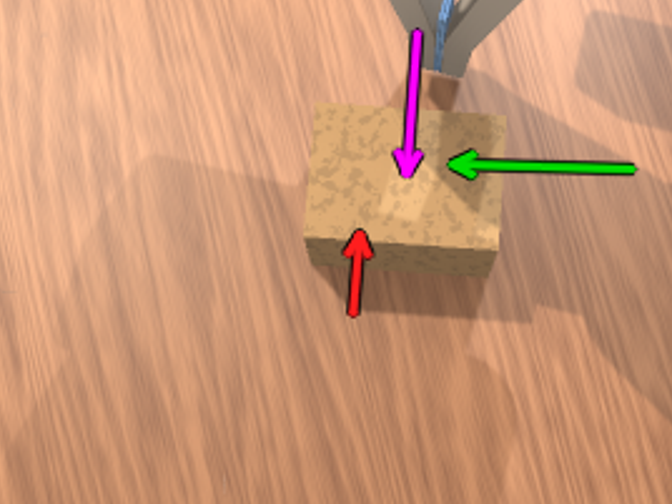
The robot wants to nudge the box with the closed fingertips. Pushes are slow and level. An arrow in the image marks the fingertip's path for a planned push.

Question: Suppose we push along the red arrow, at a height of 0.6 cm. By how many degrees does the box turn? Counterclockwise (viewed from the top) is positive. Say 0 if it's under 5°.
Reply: -14
